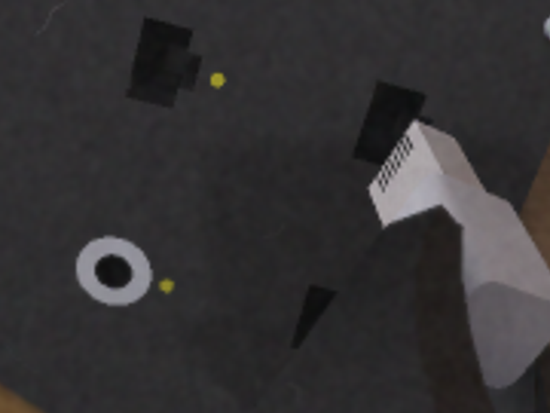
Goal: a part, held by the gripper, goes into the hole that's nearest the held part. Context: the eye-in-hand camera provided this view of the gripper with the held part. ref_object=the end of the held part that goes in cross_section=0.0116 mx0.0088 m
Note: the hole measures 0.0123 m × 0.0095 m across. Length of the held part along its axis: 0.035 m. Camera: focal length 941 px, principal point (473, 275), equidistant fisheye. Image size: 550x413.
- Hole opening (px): (388, 126)
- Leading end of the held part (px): (410, 162)
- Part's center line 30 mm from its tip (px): (482, 308)
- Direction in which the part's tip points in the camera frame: [-0.31, -0.62, 0.72]
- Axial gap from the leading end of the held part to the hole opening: 11.1 mm
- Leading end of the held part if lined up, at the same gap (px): (393, 156)
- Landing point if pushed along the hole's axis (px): (404, 131)

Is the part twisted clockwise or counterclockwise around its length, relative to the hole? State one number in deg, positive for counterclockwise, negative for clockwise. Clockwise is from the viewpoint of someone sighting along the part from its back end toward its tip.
-13

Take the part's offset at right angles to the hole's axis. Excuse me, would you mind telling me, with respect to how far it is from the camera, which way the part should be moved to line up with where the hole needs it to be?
Nearer the camera

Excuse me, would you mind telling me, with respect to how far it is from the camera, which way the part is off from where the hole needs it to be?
Too far from the camera

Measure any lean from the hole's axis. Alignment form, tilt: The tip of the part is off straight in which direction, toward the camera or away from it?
The tip is off straight by 11° toward the camera.

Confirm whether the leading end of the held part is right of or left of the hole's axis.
Right

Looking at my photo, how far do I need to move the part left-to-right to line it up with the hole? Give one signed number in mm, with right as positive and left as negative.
-2.1 mm

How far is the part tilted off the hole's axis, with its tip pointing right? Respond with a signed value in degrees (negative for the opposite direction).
-9

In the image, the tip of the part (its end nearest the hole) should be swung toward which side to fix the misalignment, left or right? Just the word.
right
